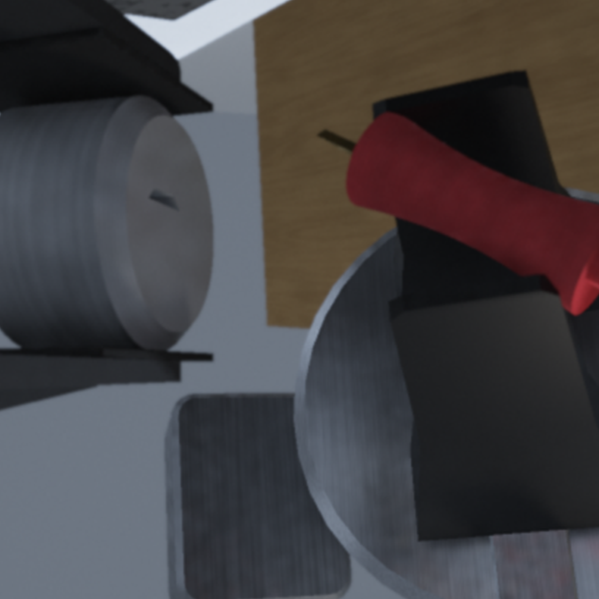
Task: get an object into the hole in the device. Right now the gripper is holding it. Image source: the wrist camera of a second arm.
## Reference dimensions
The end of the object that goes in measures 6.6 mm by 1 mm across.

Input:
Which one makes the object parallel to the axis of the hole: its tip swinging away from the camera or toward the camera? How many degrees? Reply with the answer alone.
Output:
Toward, 20 degrees

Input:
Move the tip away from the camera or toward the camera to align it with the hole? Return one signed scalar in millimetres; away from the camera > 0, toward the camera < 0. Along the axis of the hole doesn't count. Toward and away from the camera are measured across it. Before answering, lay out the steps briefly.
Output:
Tip at (331, 138), hole at (164, 198)
Gap along the axis ≈ 15.1 mm
Pushed straight in, it lands at (200, 148)
Its miss has a component of 40.3 px away from the camera
Scale that way ≈ 3.64 px/mm
Offset = 40.3 / 3.64 = 11.1 mm
Answer: -11.1

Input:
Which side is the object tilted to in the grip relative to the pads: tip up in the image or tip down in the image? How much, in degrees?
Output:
Up, 38 degrees

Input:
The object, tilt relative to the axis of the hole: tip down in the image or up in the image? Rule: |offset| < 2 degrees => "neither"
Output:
Up

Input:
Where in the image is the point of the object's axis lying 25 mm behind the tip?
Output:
(537, 234)

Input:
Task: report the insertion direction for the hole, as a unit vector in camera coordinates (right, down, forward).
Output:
[-0.96, 0.00, 0.28]

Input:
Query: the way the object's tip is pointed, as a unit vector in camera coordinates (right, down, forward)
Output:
[-0.76, -0.48, 0.44]

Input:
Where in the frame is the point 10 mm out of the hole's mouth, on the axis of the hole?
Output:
(258, 192)

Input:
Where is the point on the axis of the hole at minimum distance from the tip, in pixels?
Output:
(307, 189)

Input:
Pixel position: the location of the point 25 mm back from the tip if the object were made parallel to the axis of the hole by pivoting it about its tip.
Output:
(576, 119)
